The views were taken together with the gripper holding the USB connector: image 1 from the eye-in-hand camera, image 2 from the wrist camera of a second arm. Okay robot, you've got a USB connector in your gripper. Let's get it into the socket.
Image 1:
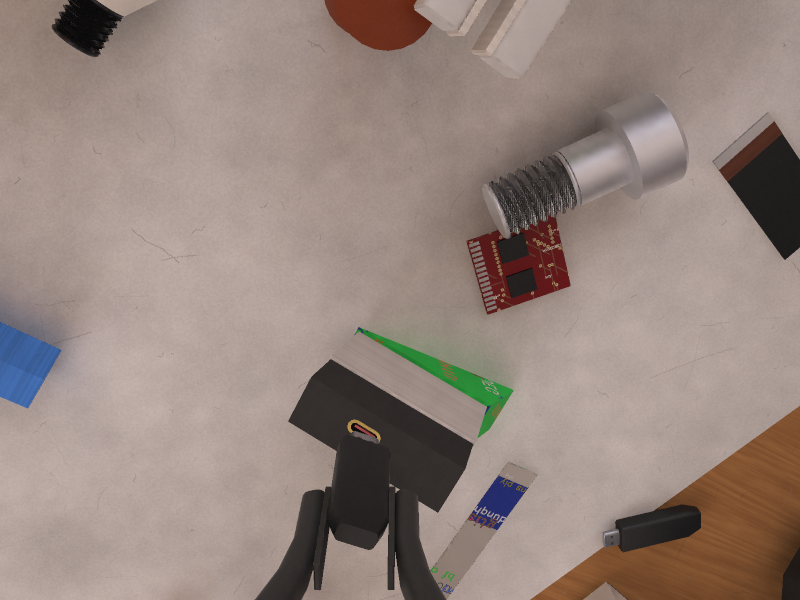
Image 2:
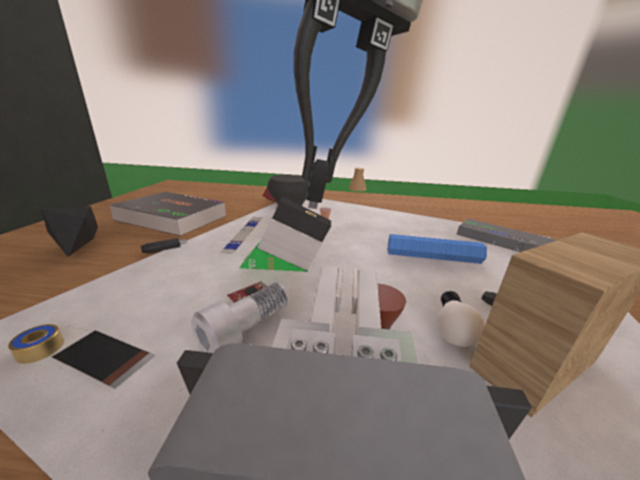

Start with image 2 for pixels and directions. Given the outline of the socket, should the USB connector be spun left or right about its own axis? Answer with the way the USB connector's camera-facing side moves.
Left
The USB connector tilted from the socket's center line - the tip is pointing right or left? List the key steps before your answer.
Tip at [312, 208]
30 mm back along its center line: [319, 175]
If it were straight, that would be at [327, 178]
The difference has a component of 9.1 px left
At about 1.16 px/mm, that's 9.1 / 1.16 = 7.8 mm
Its back end leans asin(7.8 / 30) = 15° that way, so its tip points right
Final answer: Right
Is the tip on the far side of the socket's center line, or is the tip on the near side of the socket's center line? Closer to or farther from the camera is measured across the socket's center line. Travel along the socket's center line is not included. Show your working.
Image 2: tip at [312, 208], socket at [310, 213]
Image 1: tip at [364, 437], socket at [363, 432]
Let g be the gap along the axis, d the offset away from image 2's camera, and s the offset to the right in image 2
s ≈ -1.0 mm
In image 2 it looks 4.9 mm out along the axis: 0.95 g + 0.3 d = 4.9
In image 1 it looks 1.1 mm out along the axis: 0.45 g + 0.89 d = 1.1
Solving: g = 5.7 mm, d = -1.6 mm
Final answer: Near side
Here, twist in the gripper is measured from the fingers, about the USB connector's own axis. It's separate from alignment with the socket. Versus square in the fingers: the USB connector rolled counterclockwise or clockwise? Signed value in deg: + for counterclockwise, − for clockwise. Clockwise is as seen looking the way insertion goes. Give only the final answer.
-21
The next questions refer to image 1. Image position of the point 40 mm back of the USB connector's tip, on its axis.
[356, 527]
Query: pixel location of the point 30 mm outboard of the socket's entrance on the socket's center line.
[332, 476]
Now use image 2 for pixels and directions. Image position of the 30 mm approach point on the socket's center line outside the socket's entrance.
[326, 184]
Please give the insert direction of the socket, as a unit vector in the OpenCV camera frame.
[-0.45, 0.81, 0.37]
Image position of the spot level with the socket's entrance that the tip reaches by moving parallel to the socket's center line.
[309, 213]
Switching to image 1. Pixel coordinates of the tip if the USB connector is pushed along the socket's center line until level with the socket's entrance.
[369, 430]
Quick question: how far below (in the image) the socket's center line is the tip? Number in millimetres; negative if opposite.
-0.9
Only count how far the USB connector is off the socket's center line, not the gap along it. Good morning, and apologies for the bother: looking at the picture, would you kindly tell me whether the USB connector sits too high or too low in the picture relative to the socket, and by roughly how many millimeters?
Too high, by 0.9 mm
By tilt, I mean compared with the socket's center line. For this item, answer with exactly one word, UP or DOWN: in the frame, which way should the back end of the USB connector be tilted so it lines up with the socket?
UP
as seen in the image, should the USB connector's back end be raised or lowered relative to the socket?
it should be raised.
